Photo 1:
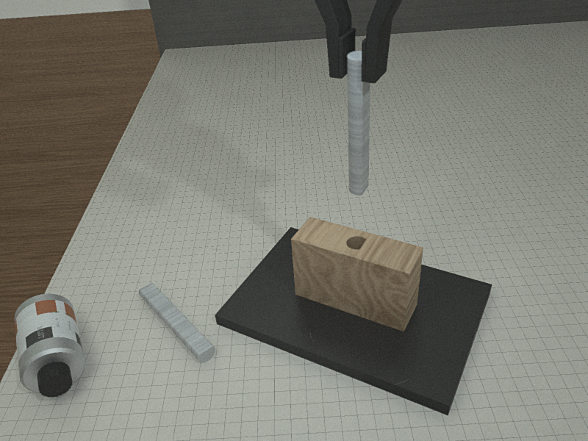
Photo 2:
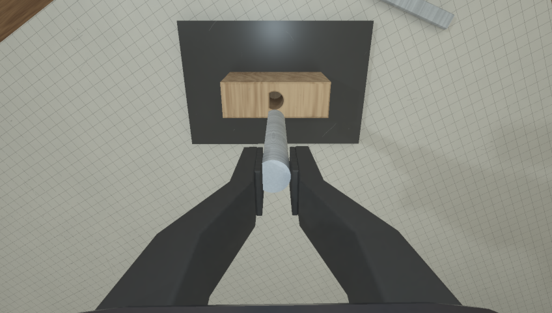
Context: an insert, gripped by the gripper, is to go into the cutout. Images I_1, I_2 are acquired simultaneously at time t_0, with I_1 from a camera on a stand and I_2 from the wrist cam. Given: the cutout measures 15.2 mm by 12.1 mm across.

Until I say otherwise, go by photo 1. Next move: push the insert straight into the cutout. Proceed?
No. Swing the insert's tail end 3° to the far side, pivoting on its leading end. Shift the insert 1.2 mm left and 2.7 mm to the near side. Then push it straight in.

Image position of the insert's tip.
(359, 189)

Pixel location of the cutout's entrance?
(357, 241)

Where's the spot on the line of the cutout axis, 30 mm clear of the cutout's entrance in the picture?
(357, 207)

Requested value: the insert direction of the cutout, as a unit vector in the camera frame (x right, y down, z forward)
[0.06, 0.80, 0.60]

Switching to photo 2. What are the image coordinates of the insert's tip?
(274, 119)

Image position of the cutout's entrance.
(274, 100)

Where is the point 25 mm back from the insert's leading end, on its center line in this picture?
(274, 129)

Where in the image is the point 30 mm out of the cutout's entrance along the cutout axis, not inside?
(274, 110)

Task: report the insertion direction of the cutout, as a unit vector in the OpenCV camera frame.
[0.00, -0.41, 0.91]

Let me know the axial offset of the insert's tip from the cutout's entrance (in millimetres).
43.5 mm

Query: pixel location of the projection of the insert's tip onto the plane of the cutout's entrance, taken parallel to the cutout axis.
(274, 104)

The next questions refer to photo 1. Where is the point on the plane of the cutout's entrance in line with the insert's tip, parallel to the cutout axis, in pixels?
(358, 239)
